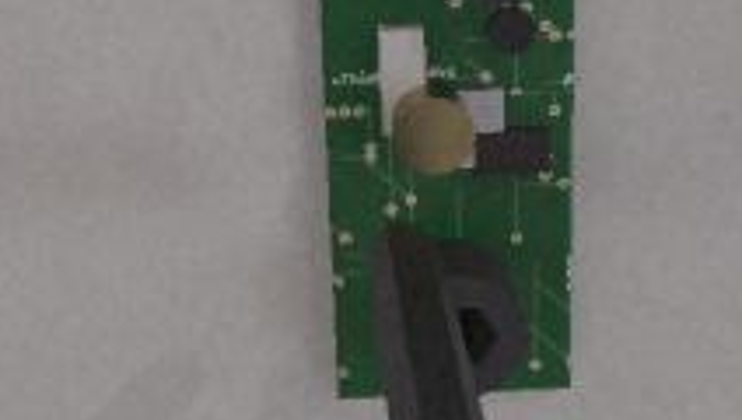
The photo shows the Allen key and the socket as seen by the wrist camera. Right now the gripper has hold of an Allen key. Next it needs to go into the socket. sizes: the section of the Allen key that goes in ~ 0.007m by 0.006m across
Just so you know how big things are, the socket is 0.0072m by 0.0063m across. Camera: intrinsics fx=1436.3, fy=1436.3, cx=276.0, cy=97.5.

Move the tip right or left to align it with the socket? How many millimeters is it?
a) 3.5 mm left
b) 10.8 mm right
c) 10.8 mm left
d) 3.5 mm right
d
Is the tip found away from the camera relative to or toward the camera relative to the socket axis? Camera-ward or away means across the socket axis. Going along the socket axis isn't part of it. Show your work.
Tip at (402,251), socket at (460,338)
Gap along the axis ≈ 7.2 mm
Pushed straight in, it lands at (396,220)
Its miss has a component of 129.2 px toward the camera
Scale that way ≈ 9.28 px/mm
Offset = 129.2 / 9.28 = 13.9 mm
Final answer: Toward
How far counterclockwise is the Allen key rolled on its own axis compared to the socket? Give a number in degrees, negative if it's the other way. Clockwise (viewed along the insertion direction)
-3
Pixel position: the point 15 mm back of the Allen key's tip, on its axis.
(417,326)
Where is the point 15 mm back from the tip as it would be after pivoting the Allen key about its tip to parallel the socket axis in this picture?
(417,326)
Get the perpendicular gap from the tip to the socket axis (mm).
14.3
